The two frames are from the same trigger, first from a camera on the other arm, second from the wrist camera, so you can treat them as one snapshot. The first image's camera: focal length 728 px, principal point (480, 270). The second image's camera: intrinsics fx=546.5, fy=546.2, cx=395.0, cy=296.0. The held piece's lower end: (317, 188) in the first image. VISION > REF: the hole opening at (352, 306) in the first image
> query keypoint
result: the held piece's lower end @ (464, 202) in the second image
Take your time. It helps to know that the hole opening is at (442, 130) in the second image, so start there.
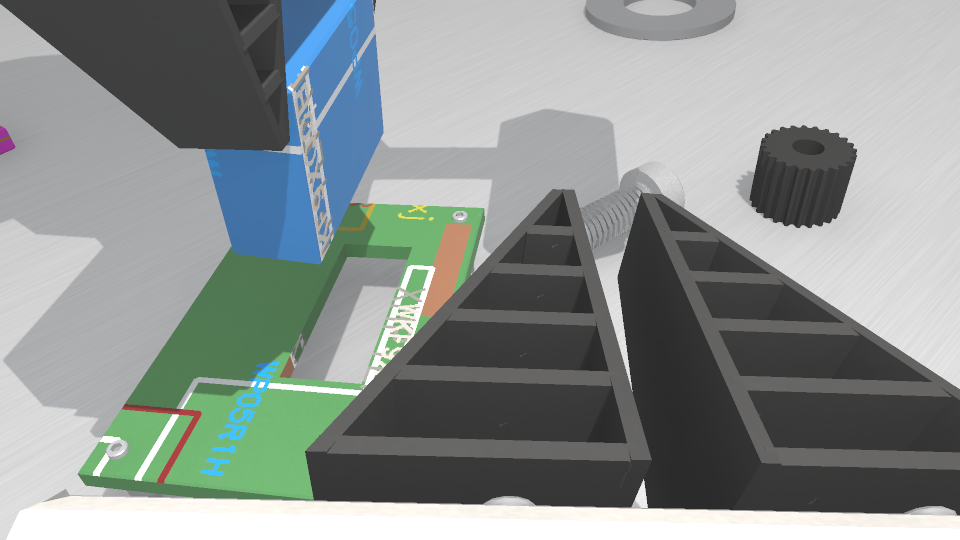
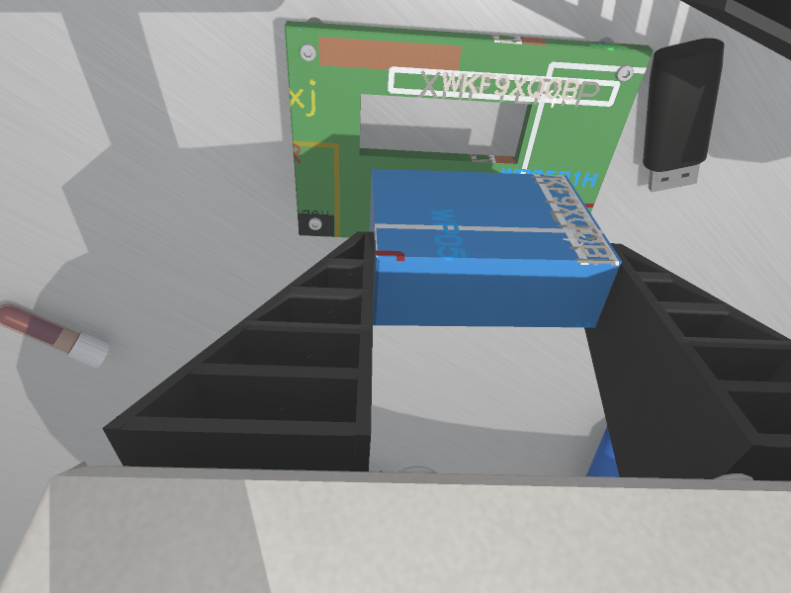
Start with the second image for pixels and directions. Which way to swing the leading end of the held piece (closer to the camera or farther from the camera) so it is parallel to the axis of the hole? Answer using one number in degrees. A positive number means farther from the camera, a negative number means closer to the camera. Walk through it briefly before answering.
If it were straight, the held piece would be seen about 35° from end-on
It's seen about 31° from end-on
Its rear end leans 35 - 31 = 4° closer to the camera, so its leading end points farther from the camera
Answer: -4
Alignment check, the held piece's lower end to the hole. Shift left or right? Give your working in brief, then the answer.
Leading end at (464, 202), hole at (442, 130)
Gap along the axis ≈ 33.8 mm
Pushed straight in, it lands at (452, 132)
Its miss has a component of 9.0 px right
Scale that way ≈ 3.68 px/mm
Offset = 9.0 / 3.68 = 2.4 mm
Answer: left
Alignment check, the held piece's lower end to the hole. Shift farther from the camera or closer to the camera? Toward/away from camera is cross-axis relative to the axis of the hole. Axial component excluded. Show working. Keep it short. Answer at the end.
The second image: leading end at (464, 202), hole at (442, 130)
The first image: leading end at (317, 188), hole at (352, 306)
Let g be the gap along the axis, d the offset away from the second image's camera, and s the offset to the right in the second image
s ≈ 2.4 mm
In the second image it looks 16.6 mm out along the axis: 0.47 g + 0.88 d - 0.01 s = 16.6
In the first image it looks 24.2 mm out along the axis: 0.76 g + 0.1 d - 0.64 s = 24.2
Solving: g = 33.7 mm, d = 0.9 mm
Answer: closer
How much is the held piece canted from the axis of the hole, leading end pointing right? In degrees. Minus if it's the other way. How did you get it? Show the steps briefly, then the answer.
Leading end at (464, 202)
30 mm back along its center line: (489, 282)
If it were straight, that would be at (481, 292)
The difference has a component of 9.9 px right
At about 5.35 px/mm, that's 9.9 / 5.35 = 1.9 mm
Its rear end leans asin(1.9 / 30) = 4° that way, so its leading end points left
Answer: -4
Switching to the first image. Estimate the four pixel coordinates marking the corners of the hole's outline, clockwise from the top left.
(344, 243), (412, 247), (361, 383), (279, 377)
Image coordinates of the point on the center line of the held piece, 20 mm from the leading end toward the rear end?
(302, 98)
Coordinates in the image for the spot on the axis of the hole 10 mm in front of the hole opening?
(344, 272)
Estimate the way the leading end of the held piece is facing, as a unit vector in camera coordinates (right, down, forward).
[-0.02, 0.74, 0.68]
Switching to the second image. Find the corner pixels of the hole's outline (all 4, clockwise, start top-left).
(360, 94), (532, 104), (517, 164), (359, 155)
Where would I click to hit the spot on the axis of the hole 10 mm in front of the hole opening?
(445, 149)
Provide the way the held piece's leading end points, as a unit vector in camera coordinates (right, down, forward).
[-0.06, -0.63, 0.77]
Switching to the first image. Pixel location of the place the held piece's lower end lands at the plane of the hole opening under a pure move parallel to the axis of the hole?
(347, 313)
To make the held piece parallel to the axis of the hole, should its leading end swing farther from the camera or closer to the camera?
closer
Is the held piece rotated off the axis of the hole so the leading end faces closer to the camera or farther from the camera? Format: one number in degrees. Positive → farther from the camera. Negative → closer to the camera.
4
